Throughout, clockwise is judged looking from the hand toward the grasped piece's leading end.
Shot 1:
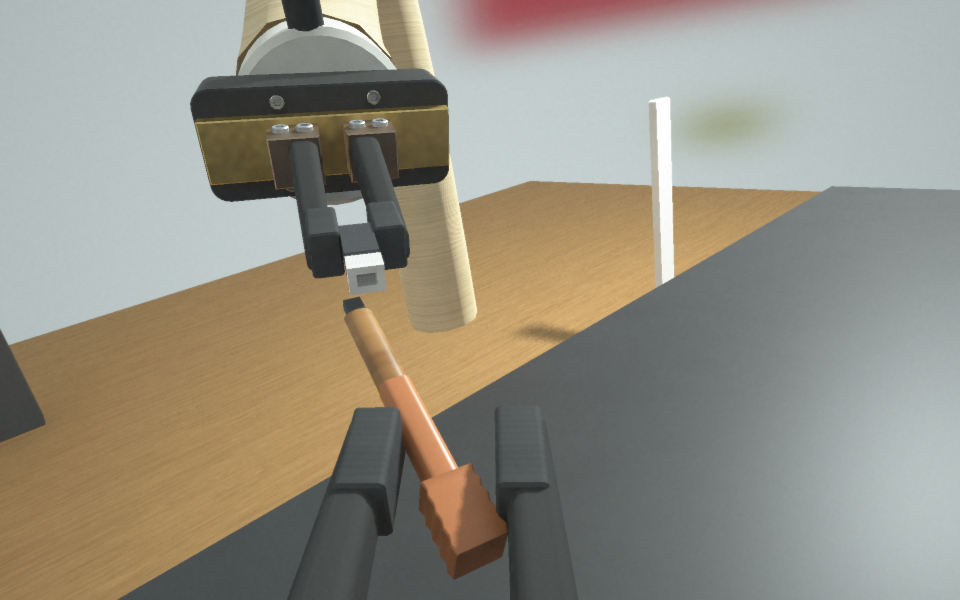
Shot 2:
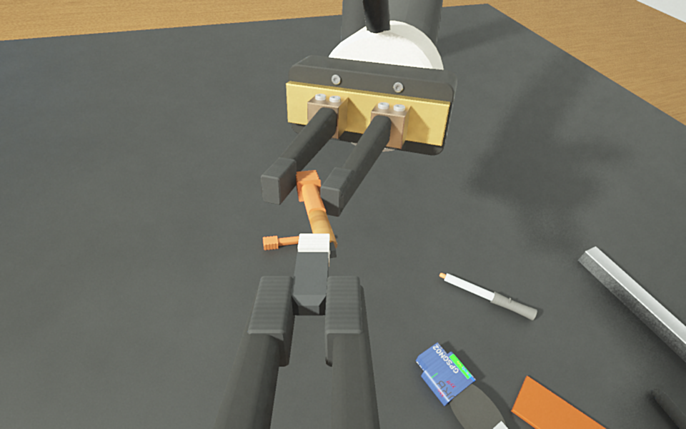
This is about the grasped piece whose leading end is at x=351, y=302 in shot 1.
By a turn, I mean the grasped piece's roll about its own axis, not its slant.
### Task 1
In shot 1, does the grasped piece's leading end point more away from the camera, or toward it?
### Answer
away
